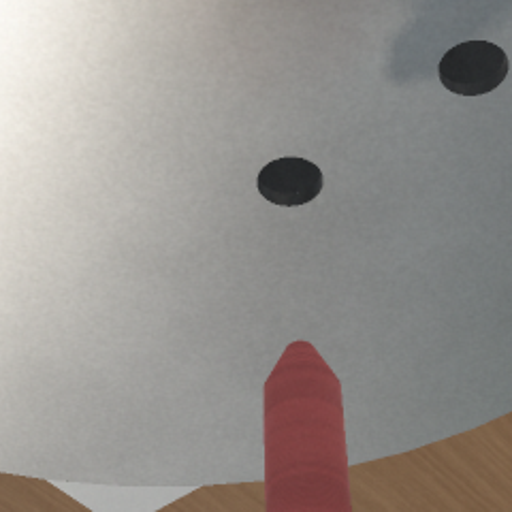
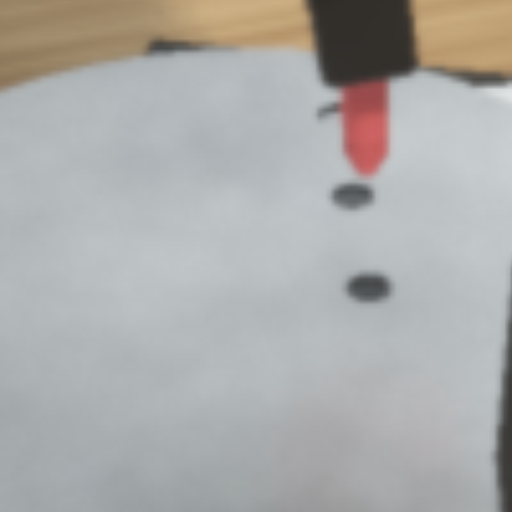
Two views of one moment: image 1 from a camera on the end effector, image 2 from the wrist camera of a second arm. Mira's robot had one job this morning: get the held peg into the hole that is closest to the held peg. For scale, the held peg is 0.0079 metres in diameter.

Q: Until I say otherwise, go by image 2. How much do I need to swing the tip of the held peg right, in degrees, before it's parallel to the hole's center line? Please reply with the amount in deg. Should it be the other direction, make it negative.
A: 0
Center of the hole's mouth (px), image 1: (290, 181)
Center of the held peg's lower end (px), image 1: (300, 350)
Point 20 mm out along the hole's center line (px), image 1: (298, 316)
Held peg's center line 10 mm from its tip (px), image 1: (304, 437)
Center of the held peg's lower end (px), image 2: (366, 172)
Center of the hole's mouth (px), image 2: (369, 287)
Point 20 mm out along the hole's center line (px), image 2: (367, 193)
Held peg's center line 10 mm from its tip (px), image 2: (365, 122)
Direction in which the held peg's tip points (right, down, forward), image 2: [0.01, 0.84, 0.54]
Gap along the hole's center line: 24.4 mm
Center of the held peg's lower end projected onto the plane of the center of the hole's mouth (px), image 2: (368, 287)
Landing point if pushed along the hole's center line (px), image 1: (290, 181)
